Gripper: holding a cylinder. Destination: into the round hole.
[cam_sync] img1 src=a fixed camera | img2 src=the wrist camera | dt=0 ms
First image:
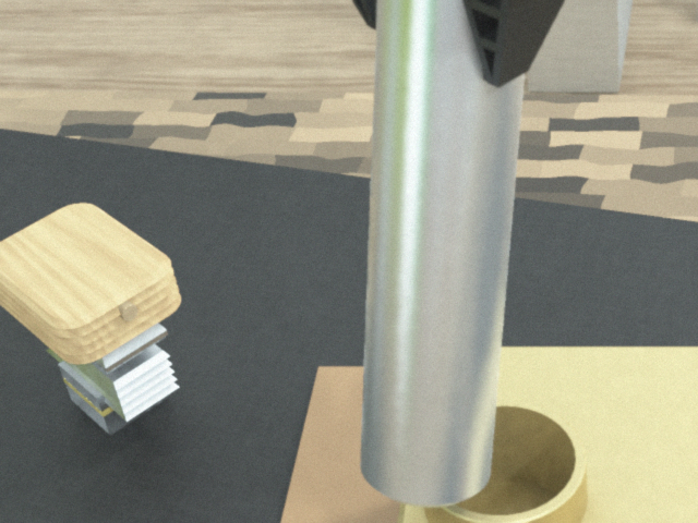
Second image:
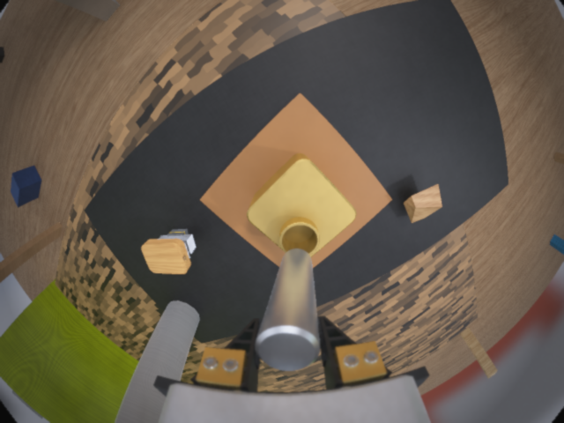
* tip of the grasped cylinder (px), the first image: [424, 474]
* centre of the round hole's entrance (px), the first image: [501, 458]
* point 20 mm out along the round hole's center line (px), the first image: [494, 394]
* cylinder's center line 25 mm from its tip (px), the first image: [430, 373]
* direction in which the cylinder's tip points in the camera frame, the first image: [-0.03, 0.91, 0.41]
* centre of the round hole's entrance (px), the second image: [299, 241]
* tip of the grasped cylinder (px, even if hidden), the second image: [296, 262]
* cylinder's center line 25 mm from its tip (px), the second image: [295, 272]
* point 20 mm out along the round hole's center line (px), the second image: [301, 252]
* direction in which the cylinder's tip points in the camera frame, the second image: [0.09, -0.08, 0.99]
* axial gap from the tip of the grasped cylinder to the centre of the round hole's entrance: 7 mm
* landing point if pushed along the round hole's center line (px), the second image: [296, 258]
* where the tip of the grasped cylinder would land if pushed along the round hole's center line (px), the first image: [427, 496]
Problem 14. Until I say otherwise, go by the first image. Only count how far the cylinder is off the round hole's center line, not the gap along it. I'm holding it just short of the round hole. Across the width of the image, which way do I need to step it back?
To the right.
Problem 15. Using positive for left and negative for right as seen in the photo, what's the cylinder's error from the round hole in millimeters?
+17 mm
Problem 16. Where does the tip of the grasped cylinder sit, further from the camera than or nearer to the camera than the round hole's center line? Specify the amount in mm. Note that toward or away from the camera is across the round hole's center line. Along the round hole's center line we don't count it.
nearer, 9 mm
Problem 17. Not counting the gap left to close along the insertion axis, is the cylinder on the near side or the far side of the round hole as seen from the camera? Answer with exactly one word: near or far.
near
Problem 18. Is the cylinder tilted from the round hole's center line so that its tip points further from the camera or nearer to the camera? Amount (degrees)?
nearer, 14 degrees
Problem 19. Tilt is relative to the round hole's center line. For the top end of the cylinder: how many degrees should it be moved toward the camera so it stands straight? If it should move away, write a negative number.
+14°
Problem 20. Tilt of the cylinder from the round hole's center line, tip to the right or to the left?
left
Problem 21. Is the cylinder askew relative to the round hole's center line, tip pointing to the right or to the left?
left
